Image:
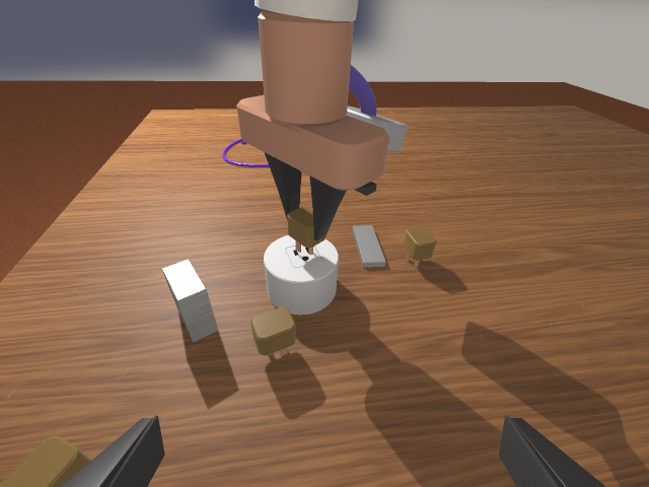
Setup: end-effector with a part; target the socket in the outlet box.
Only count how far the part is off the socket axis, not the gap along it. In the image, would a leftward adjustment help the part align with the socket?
Yes
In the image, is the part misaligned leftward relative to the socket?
No
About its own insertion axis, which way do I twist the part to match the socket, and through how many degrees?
Clockwise, through 24 degrees.
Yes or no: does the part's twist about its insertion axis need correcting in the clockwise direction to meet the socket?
Yes
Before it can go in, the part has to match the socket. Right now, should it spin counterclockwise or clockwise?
clockwise
